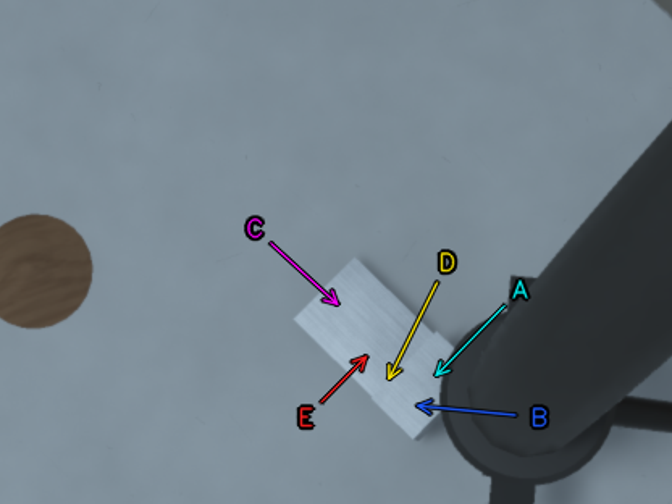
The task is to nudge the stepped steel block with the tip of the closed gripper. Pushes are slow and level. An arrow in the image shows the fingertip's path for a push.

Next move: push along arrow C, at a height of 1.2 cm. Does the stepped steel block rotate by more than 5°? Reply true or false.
false
